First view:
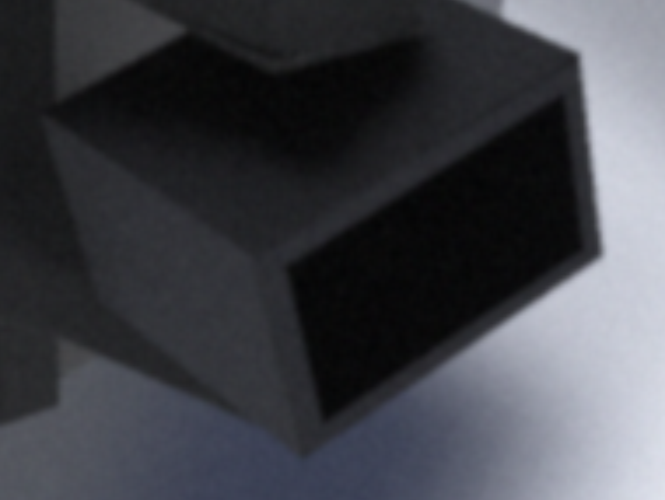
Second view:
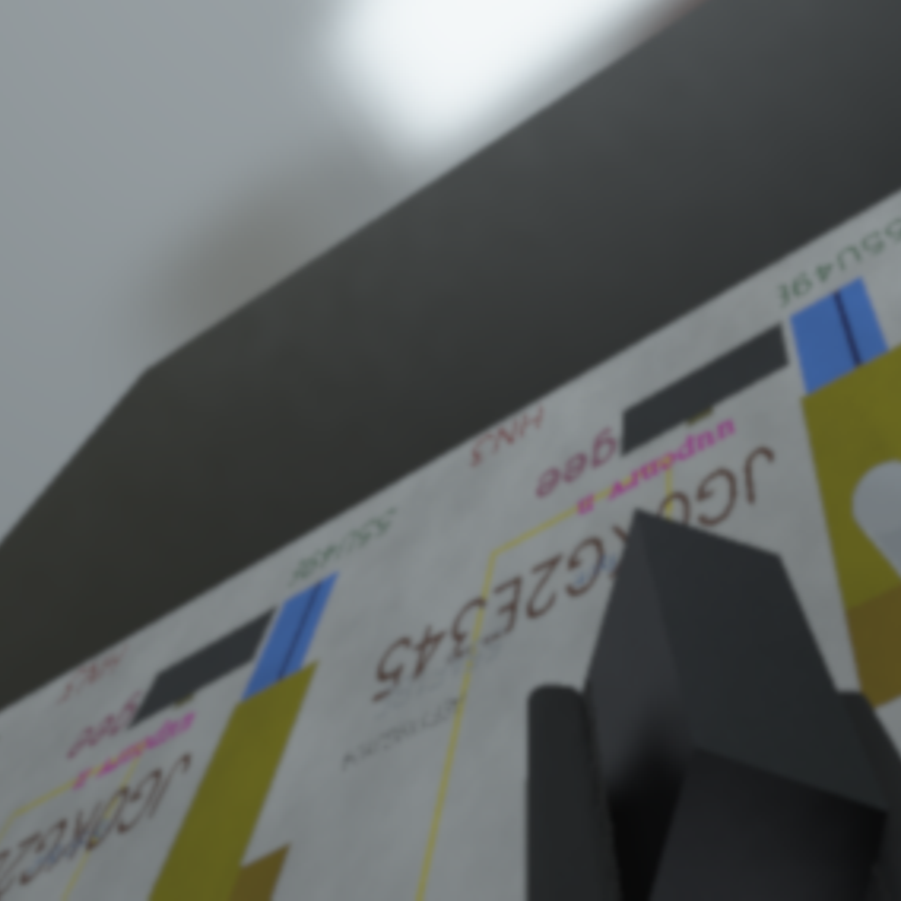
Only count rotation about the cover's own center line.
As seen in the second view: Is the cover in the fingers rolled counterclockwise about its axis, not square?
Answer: no
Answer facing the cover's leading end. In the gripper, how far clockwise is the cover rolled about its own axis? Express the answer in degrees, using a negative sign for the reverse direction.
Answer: -17
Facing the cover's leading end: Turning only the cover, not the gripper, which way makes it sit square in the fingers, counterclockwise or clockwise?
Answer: clockwise
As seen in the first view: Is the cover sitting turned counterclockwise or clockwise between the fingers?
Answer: counterclockwise
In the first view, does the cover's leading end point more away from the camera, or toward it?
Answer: toward
